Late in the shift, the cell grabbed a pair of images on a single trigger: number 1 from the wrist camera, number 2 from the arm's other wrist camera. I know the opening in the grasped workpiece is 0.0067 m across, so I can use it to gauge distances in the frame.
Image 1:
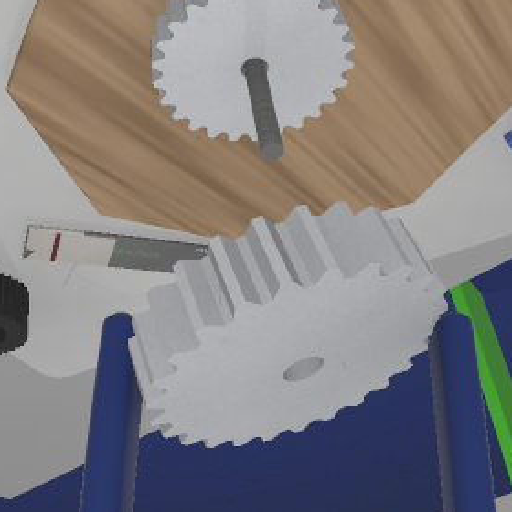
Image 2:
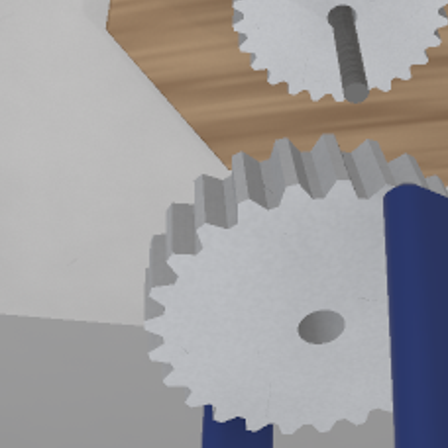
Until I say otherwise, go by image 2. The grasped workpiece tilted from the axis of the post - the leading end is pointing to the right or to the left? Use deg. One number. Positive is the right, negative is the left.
-6.0

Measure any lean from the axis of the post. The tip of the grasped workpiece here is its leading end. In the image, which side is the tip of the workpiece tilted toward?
Left

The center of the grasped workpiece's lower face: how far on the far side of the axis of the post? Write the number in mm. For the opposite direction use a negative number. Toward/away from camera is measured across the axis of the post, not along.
-2

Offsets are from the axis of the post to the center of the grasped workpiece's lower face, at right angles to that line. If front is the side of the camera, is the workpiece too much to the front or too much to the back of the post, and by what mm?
Too much to the front, 2 mm.

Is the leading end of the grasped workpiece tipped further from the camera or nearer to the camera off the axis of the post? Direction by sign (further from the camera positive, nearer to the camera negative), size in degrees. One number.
+9.3
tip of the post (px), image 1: (272, 152)
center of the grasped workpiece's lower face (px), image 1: (278, 311)
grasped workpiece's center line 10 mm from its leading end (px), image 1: (301, 363)
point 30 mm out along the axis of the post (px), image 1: (297, 265)
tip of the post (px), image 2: (356, 93)
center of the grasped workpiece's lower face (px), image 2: (309, 276)
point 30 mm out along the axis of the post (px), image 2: (375, 200)
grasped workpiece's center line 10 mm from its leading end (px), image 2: (320, 322)
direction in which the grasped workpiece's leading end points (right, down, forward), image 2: [-0.18, -0.66, 0.73]
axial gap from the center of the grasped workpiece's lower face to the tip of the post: 46 mm
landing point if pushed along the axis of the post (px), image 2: (294, 94)
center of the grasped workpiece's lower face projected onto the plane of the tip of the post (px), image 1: (242, 119)
